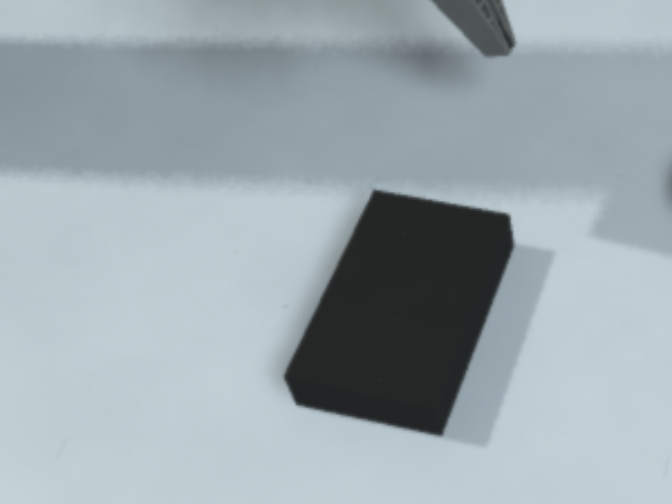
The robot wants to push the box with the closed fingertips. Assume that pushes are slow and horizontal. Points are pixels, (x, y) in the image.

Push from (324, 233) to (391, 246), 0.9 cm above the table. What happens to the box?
It slides, and turns clockwise by about 15° (seen from above).
